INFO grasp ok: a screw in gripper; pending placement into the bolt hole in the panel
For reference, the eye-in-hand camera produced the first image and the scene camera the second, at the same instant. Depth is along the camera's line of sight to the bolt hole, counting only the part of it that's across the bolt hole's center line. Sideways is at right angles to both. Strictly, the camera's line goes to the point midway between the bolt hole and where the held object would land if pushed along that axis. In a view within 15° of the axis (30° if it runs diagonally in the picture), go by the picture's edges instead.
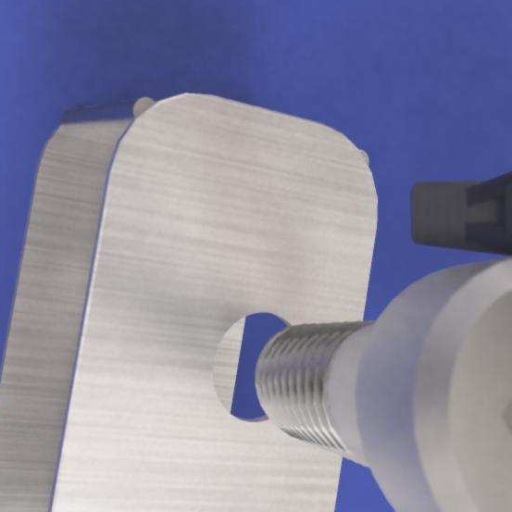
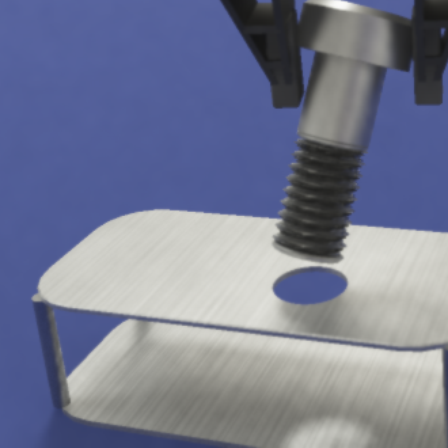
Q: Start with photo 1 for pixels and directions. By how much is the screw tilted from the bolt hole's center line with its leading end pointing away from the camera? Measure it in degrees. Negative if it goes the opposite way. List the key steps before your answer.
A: If it were straight, the screw would be seen about 43° from end-on
It's seen about 21° from end-on
Its tail end leans 43 - 21 = 22° toward the camera, so its leading end points away from the camera
Answer: +22
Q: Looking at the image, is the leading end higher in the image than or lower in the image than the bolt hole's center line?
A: Higher
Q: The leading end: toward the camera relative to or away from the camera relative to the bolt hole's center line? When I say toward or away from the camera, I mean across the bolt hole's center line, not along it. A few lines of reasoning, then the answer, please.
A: Photo 1: leading end at (308, 381), bolt hole at (259, 367)
Photo 2: leading end at (306, 253), bolt hole at (310, 284)
Let g be the gap along the axis, d the offset away from photo 1's camera, and s the offset downward in photo 1
s ≈ -1.1 mm
In photo 1 it looks 8.3 mm out along the axis: 0.64 g + 0.77 d = 8.3
In photo 2 it looks 8.1 mm out along the axis: 0.87 g - 0.4 d + 0.29 s = 8.1
Solving: g = 10.6 mm, d = 2.0 mm
Answer: Away
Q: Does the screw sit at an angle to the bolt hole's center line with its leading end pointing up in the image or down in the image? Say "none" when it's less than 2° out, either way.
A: Down
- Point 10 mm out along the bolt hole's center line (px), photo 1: (295, 383)
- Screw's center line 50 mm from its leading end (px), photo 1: (489, 411)
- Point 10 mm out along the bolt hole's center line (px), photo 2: (307, 251)
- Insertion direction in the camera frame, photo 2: [0.05, 0.94, 0.34]
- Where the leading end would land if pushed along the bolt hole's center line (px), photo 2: (309, 288)
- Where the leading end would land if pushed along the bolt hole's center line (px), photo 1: (269, 365)
